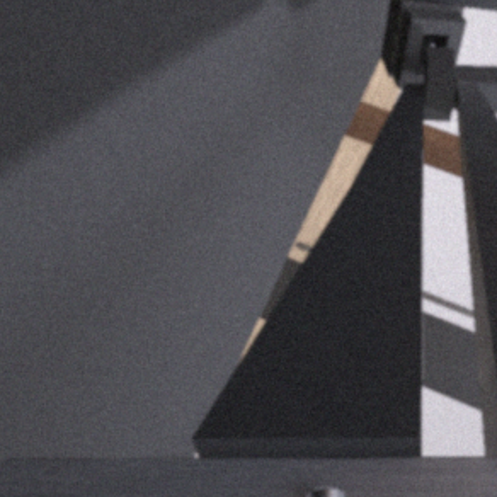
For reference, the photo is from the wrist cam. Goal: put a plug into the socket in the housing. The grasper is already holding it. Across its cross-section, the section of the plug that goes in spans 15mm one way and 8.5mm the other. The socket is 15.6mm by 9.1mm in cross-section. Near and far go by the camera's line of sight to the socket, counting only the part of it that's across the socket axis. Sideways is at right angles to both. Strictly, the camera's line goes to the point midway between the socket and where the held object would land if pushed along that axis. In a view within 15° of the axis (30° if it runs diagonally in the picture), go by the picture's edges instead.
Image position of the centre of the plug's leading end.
x=438, y=63

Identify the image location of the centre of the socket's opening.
x=432, y=55

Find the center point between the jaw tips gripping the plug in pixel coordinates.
x=440, y=94

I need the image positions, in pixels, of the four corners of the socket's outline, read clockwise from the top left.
x=423, y=33, x=449, y=35, x=440, y=75, x=415, y=74

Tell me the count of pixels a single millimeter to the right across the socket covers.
3.0

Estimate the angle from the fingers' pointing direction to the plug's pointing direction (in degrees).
20.6°

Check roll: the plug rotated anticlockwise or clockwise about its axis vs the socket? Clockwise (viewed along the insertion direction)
anticlockwise

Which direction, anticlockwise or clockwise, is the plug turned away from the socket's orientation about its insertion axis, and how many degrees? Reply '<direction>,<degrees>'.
anticlockwise,8.4

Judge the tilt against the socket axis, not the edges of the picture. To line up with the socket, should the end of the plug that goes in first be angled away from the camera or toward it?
away

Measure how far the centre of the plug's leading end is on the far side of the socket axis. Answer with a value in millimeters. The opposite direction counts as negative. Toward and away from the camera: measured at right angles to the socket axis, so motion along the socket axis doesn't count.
0.9

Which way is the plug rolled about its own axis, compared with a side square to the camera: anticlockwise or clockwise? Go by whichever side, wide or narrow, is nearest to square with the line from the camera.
clockwise
